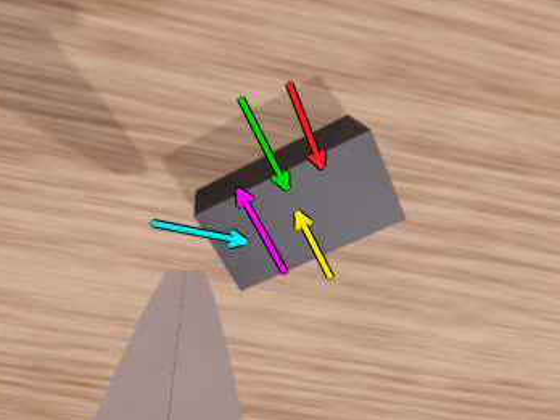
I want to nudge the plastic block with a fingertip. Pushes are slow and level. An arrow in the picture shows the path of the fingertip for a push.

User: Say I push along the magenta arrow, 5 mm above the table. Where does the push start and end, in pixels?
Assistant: From (284, 271) to (239, 190)

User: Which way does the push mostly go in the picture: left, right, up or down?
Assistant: up

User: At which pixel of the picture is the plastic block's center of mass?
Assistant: (293, 203)

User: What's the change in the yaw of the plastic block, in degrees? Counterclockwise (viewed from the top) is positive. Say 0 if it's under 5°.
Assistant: -47
